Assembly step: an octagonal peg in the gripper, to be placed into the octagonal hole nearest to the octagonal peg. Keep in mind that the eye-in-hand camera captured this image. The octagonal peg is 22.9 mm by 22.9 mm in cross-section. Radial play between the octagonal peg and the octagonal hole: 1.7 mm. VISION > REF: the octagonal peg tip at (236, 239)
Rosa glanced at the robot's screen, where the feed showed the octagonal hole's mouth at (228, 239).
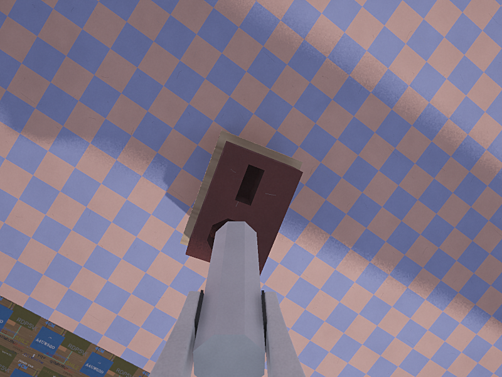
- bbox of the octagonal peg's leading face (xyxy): [215, 221, 256, 257]
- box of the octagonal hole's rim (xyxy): [207, 219, 248, 258]
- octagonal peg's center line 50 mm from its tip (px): (233, 293)
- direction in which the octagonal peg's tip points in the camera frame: [-0.02, -0.32, 0.95]
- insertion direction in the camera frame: [-0.09, -0.19, 0.98]
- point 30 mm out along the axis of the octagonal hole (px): (229, 256)
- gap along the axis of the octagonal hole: 2.93 cm
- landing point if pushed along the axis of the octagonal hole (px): (234, 225)
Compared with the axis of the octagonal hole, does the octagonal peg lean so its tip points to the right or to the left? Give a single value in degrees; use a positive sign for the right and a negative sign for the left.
5
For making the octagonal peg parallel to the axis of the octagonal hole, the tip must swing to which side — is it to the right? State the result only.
no
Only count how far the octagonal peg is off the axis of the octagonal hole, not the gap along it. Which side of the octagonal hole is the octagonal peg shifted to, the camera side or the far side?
The camera side, 9.1 mm.
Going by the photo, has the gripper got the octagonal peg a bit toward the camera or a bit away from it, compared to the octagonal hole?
A bit toward the camera, 9.1 mm.
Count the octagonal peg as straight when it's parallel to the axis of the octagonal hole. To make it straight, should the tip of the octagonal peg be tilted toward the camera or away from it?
The tip should be tilted 7° away from the camera.
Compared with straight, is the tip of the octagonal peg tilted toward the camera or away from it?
The tip is tilted 7° toward the camera.
